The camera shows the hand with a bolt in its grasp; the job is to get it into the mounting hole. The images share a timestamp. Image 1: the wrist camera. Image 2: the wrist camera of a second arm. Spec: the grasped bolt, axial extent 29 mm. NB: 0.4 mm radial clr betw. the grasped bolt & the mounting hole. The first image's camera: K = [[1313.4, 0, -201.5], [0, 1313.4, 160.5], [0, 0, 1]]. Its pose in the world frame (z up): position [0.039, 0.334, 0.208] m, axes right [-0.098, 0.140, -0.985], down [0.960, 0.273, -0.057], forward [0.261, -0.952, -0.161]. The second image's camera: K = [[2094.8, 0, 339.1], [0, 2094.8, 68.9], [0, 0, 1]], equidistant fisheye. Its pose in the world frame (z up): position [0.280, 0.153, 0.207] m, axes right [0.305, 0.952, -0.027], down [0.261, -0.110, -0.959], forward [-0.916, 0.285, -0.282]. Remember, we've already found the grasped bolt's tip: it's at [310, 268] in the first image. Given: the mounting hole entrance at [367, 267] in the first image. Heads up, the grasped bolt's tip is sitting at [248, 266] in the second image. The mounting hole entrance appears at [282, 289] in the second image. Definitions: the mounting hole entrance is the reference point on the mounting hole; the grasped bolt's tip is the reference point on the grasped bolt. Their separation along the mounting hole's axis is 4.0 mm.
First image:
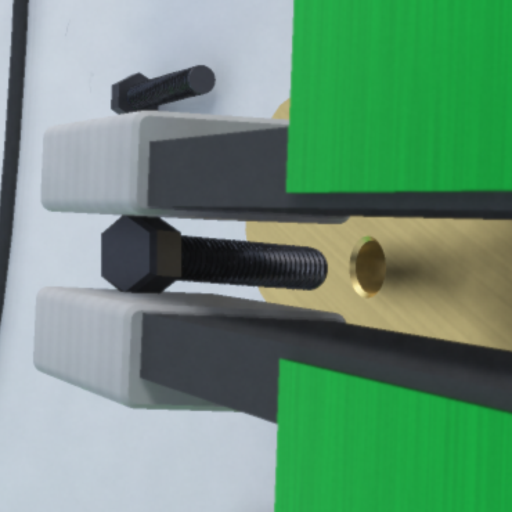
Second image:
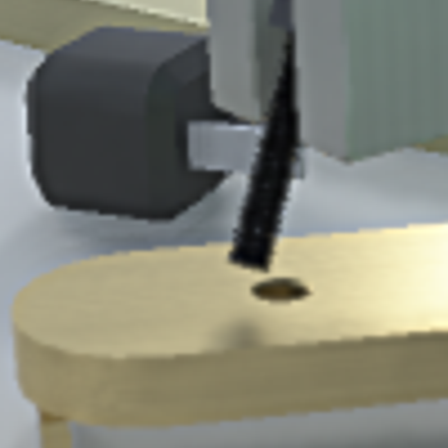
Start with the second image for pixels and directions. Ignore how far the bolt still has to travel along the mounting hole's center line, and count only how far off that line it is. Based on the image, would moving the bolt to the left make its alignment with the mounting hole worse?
Yes
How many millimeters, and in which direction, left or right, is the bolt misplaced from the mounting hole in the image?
3.5 mm, left
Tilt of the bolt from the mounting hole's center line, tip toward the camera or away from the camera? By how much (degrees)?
toward, 13°
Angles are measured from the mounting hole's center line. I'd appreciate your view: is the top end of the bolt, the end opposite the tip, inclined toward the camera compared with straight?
No
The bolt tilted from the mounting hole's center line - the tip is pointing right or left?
left
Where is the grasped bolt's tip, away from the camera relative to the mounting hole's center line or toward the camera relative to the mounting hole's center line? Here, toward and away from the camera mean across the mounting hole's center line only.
toward
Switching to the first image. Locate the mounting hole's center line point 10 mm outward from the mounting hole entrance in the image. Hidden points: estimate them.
[283, 262]
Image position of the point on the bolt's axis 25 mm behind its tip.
[151, 255]
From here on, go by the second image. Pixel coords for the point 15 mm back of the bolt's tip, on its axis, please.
[284, 127]
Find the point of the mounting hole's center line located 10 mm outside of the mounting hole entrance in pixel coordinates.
[279, 201]
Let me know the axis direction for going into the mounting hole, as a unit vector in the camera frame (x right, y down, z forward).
[0.03, 0.96, 0.28]
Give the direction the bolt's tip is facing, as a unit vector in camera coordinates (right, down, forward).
[-0.25, 0.97, 0.04]
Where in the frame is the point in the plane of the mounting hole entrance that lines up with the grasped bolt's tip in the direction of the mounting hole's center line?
[249, 301]
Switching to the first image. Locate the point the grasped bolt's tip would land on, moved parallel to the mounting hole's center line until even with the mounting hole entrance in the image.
[343, 270]
